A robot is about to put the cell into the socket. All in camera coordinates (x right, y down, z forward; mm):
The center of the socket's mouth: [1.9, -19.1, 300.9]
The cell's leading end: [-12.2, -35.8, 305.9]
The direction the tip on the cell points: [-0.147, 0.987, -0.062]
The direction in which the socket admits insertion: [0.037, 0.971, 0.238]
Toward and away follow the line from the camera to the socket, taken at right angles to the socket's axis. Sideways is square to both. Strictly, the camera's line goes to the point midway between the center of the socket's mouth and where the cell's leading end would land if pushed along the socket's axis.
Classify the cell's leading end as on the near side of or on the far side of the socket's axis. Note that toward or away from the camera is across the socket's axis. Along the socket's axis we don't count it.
far side
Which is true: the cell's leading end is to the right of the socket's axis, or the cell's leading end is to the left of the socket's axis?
left
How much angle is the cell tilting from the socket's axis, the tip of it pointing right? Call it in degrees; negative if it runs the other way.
-10.9
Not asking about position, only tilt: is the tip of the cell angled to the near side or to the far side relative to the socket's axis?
near side
